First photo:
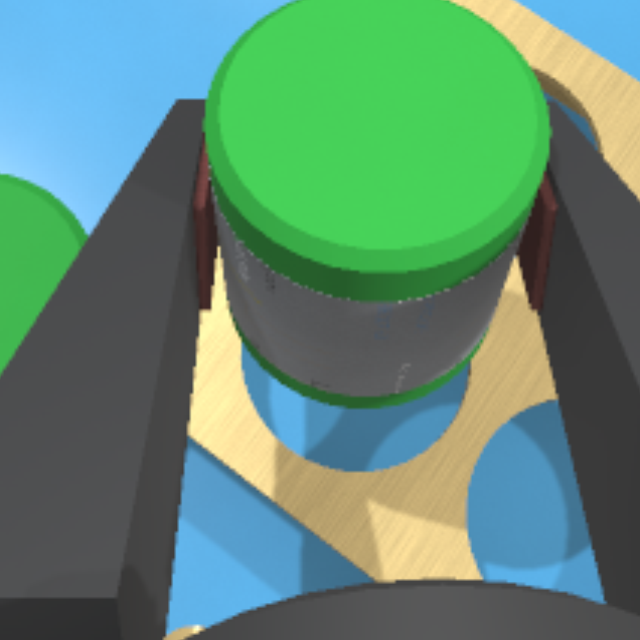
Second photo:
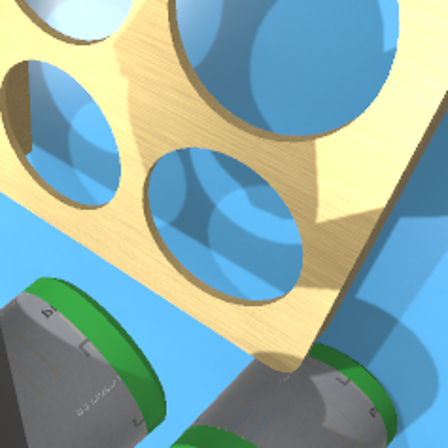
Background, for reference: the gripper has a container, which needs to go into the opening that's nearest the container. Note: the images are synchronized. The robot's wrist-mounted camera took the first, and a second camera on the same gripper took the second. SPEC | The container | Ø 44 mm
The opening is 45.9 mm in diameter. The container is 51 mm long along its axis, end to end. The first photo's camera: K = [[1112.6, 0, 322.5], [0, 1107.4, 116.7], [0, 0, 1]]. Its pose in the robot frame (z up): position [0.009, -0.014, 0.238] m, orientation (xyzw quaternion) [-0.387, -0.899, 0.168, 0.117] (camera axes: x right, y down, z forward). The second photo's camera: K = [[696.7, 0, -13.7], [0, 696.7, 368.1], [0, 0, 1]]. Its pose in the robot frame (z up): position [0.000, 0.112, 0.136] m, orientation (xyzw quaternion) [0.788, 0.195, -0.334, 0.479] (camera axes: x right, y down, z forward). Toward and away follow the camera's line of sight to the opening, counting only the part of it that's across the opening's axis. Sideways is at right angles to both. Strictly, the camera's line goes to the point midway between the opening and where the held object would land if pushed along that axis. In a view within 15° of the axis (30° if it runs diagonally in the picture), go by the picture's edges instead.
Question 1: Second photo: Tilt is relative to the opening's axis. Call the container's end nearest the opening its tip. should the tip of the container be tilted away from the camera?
yes

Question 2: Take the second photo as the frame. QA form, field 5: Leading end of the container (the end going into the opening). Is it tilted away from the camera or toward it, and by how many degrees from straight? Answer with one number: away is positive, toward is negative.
-10.9°

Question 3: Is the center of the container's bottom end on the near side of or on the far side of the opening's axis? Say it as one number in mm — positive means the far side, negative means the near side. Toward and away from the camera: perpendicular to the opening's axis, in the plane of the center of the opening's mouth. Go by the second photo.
4.6

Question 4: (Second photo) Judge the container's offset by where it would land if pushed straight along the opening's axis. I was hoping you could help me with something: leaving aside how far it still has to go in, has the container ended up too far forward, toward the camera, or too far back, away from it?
back
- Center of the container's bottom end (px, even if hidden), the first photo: [360, 283]
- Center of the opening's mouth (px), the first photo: [356, 351]
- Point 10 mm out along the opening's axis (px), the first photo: [362, 341]
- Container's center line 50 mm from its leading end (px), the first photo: [377, 113]
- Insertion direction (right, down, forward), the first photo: [-0.08, 0.39, 0.92]
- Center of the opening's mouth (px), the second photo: [216, 231]
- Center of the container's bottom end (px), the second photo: [103, 346]
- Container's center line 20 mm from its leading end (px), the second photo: [39, 400]
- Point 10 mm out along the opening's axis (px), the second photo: [191, 254]
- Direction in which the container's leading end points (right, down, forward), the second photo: [0.76, -0.63, 0.13]
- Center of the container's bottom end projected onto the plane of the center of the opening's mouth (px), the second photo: [212, 245]
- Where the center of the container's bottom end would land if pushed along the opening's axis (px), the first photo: [336, 336]
